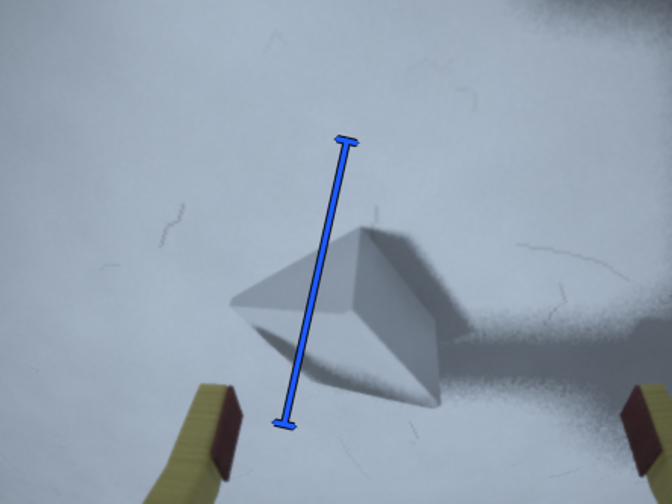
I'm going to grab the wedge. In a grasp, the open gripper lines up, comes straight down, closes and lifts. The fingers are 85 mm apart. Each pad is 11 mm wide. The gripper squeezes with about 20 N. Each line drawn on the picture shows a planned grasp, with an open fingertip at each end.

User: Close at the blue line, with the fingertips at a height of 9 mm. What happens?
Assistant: It slips out of the fingers as they lift.
